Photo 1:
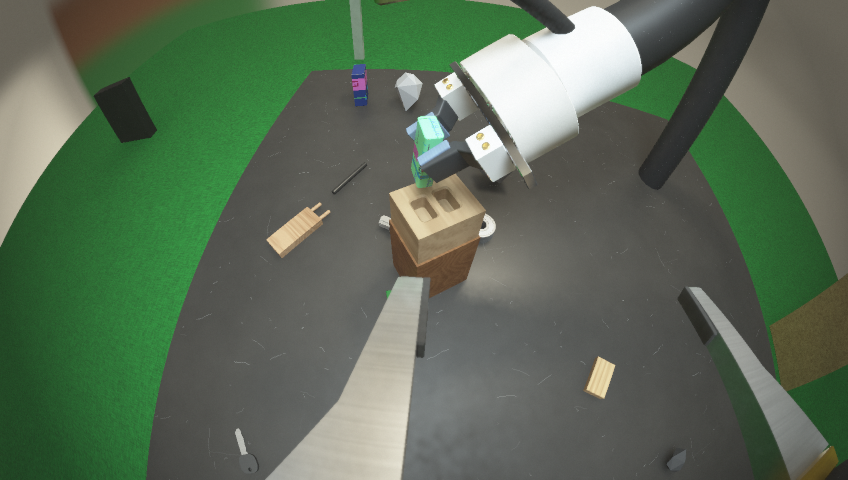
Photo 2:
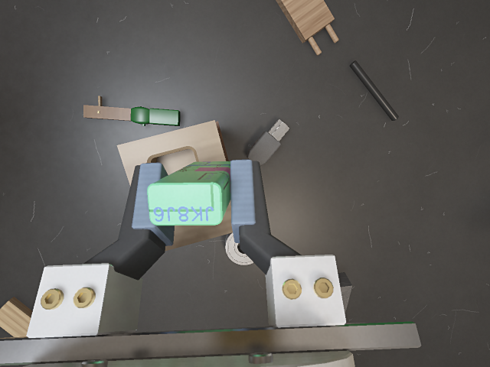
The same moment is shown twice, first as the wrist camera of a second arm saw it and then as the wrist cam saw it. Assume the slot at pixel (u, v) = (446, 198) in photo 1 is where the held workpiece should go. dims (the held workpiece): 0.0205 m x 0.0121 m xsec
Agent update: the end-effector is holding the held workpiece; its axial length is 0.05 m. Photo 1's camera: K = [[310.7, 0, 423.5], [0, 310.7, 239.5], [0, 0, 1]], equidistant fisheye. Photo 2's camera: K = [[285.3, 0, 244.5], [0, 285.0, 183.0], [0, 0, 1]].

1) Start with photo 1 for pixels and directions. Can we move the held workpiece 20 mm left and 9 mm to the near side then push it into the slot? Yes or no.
No. That move goes the wrong way. Swing the held workpiece's tail end 5° left and 7° to the far side, pivoting on its leading end. Turn it 13° counterclockwise, as seen from its tail end. Move the held workpiece 20 mm right and 9 mm to the near side. Then guide it straight in.
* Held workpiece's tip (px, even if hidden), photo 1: (421, 176)
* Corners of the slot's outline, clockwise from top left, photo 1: (432, 192), (446, 186), (461, 205), (446, 211)
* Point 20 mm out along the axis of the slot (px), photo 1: (449, 180)
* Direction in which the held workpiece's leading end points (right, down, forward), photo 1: [-0.12, 0.44, 0.89]
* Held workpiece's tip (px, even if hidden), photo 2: (214, 174)
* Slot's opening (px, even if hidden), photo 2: (185, 204)
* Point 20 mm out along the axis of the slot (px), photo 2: (179, 214)
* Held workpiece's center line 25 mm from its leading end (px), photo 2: (203, 186)
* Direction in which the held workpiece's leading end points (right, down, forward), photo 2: [0.06, -0.19, 0.98]
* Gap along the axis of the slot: 12 mm
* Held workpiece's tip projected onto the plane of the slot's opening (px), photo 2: (214, 171)
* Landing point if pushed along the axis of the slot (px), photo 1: (421, 188)

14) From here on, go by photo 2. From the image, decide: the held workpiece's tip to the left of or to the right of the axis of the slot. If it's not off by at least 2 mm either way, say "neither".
Right

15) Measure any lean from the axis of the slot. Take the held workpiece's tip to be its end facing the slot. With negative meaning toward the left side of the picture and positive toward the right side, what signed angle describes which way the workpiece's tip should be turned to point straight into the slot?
-8°

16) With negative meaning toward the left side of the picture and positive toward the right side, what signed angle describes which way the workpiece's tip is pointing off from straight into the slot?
+8°

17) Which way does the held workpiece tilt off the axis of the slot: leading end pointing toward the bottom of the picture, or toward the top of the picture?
Up
